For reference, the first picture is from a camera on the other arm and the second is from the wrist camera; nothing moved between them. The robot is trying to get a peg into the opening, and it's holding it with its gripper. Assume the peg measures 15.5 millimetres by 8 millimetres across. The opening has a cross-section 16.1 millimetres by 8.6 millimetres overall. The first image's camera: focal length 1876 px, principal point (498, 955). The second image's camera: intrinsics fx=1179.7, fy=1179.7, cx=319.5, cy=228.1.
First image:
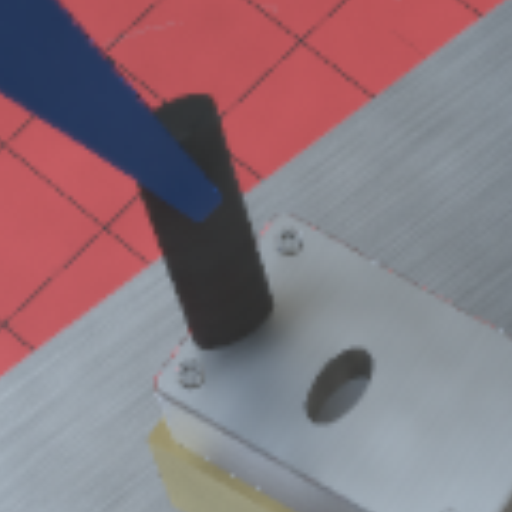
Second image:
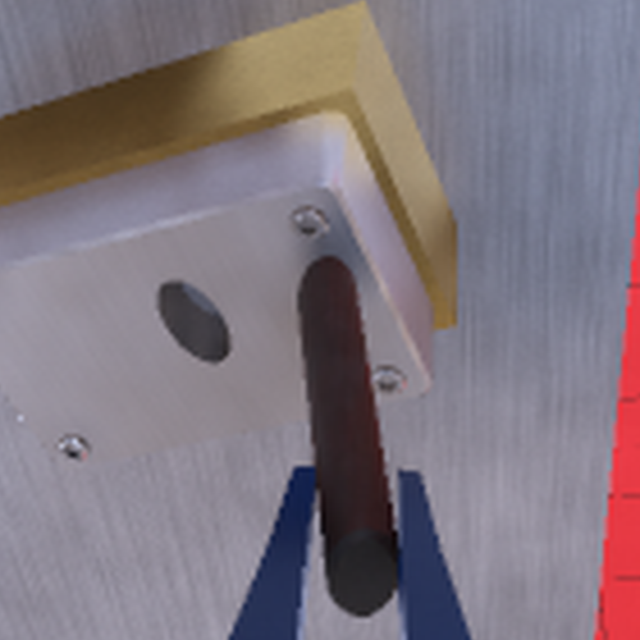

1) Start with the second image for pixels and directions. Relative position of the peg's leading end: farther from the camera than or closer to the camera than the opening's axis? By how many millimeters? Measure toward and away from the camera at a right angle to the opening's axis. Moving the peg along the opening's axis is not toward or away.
11 mm closer
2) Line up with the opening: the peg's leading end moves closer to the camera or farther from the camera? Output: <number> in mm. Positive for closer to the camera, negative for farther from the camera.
-11
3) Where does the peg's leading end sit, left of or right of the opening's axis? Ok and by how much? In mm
17 mm right
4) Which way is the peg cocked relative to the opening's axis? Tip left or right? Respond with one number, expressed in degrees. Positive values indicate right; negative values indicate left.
-10
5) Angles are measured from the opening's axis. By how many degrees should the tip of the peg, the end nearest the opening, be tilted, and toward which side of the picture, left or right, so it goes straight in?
10° to the right
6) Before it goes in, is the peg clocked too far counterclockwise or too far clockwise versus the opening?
clockwise
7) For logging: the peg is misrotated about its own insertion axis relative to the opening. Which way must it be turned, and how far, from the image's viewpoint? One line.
counterclockwise 22 degrees
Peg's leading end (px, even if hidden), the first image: (234, 324)
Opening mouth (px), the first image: (339, 386)
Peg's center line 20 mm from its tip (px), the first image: (206, 237)
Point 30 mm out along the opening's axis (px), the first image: (320, 282)
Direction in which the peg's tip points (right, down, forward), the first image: [0.09, 0.38, 0.92]
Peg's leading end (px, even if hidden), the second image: (327, 296)
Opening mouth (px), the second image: (194, 322)
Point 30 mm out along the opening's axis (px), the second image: (150, 492)
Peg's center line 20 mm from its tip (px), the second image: (342, 410)
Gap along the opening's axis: 2 mm
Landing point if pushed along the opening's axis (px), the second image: (328, 286)
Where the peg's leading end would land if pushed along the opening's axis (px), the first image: (236, 331)
